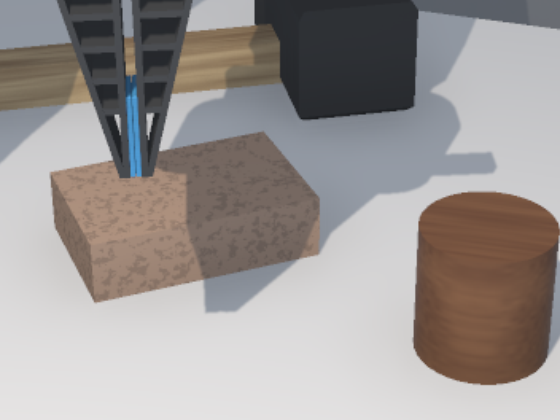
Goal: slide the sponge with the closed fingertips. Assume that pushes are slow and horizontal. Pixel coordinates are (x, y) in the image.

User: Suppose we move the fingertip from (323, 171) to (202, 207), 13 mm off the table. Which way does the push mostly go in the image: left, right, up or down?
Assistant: left

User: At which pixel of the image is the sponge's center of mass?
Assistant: (183, 213)

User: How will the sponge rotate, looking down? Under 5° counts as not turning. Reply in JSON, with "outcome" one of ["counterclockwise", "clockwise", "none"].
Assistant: {"outcome": "none"}
